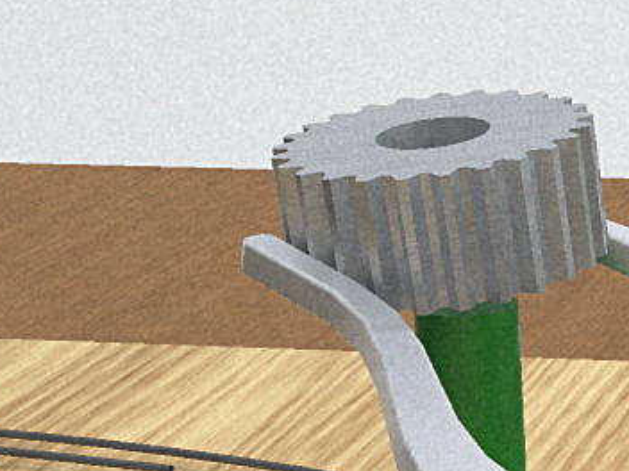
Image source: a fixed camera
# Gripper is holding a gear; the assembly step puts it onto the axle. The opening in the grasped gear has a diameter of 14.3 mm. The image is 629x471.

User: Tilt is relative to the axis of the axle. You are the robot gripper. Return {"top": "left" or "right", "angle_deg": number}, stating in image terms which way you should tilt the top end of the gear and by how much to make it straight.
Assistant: {"top": "right", "angle_deg": 5}

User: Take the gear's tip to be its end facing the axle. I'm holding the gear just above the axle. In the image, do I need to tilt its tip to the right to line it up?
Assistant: No

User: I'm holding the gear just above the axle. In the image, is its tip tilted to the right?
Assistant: Yes

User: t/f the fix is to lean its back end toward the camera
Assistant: false

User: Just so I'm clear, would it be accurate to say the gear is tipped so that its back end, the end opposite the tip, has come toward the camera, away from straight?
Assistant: Yes

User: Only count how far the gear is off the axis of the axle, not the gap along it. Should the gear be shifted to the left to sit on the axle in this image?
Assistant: No

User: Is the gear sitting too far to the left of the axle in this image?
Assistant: Yes
